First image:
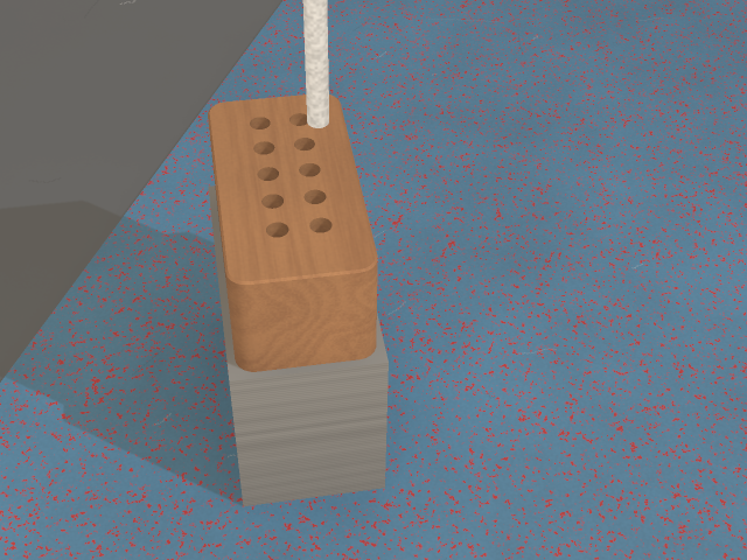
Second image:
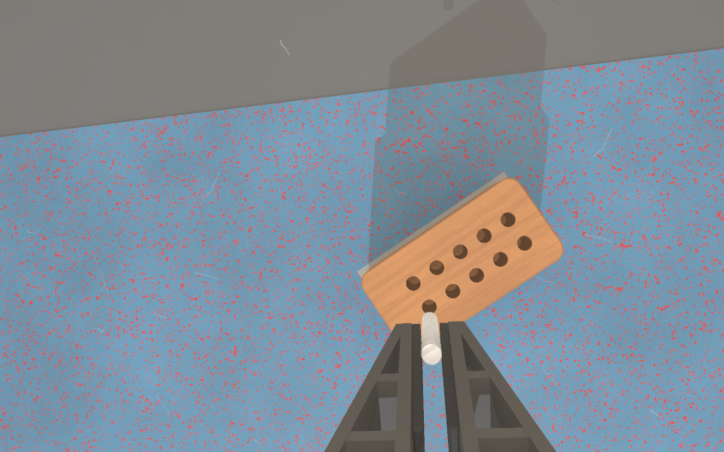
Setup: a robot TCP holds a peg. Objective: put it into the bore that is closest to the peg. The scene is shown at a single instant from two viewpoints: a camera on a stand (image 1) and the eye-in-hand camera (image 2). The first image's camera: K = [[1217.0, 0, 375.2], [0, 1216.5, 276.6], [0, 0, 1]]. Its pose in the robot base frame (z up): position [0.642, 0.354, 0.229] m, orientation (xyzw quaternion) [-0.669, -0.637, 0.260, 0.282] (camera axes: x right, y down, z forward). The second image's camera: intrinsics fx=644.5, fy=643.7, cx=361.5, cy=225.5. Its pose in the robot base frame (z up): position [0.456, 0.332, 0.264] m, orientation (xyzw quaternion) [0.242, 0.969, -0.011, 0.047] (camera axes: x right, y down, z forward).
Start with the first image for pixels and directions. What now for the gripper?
It's lined up and straight, so push it straight in.
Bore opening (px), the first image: [320, 225]
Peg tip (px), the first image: [318, 122]
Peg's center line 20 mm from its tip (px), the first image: [315, 27]
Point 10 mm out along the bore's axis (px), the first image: [319, 186]
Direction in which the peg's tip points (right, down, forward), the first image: [-0.01, 0.71, 0.71]
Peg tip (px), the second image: [429, 319]
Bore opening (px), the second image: [429, 306]
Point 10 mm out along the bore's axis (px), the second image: [429, 311]
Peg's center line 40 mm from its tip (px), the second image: [431, 348]
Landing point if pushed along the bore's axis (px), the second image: [429, 307]
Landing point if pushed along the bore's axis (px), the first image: [321, 225]

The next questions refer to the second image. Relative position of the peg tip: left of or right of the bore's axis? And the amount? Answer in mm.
0 mm

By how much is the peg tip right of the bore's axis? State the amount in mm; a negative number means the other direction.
0
